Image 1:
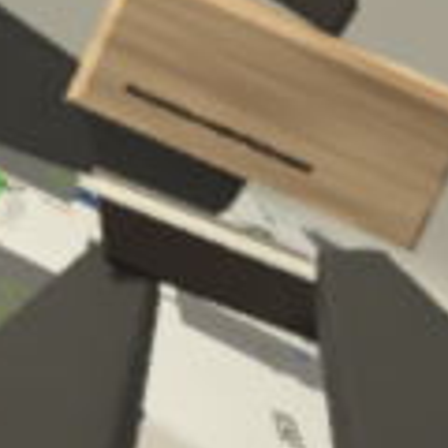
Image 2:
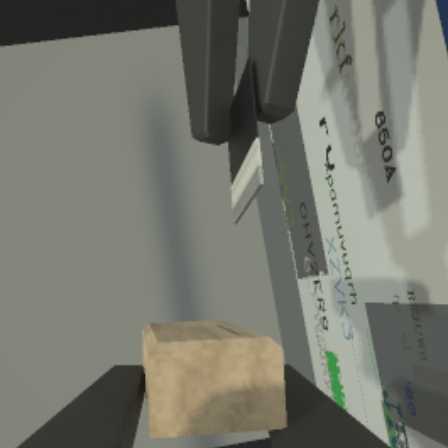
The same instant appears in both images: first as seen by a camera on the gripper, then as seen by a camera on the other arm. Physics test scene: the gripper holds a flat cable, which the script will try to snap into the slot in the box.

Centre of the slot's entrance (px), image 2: [228, 329]
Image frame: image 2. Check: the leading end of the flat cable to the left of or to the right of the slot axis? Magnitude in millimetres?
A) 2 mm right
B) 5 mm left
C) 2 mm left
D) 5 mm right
D
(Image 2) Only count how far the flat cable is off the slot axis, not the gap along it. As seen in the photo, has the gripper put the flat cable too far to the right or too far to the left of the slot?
It has put it too far to the right.
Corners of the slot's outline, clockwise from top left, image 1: [128, 83], [313, 167], [309, 175], [124, 92]
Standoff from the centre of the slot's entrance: 28 mm
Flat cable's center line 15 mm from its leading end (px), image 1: [219, 259]
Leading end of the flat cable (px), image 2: [247, 206]
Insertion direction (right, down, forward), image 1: [0.01, -0.07, 1.00]
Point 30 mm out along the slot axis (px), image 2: [222, 196]
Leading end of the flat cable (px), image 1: [201, 214]
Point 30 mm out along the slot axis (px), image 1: [222, 181]
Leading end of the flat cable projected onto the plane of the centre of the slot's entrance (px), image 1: [201, 161]
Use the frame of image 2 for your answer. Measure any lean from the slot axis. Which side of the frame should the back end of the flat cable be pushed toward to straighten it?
Right
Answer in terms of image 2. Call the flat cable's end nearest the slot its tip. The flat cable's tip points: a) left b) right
b
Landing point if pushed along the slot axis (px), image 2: [253, 328]
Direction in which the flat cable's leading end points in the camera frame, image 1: [-0.12, -0.12, 0.99]
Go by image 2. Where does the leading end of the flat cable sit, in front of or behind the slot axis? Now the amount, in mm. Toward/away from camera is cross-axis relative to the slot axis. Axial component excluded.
1 mm behind
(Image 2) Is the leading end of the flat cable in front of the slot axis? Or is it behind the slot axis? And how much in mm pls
1 mm behind
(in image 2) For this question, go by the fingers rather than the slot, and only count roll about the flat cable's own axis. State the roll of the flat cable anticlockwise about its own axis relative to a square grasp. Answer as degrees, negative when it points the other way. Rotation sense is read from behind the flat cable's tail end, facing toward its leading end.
-24
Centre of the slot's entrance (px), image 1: [219, 129]
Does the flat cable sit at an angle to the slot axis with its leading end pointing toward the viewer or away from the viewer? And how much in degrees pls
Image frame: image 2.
8 deg toward
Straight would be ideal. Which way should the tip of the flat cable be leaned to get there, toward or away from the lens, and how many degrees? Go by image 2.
Away from the lens, 8°
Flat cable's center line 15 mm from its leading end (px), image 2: [241, 145]
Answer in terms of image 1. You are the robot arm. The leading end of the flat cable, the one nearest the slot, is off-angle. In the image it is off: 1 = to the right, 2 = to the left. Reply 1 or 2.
2
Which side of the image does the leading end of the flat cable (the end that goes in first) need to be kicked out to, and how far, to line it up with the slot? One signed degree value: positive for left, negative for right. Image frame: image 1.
-8°
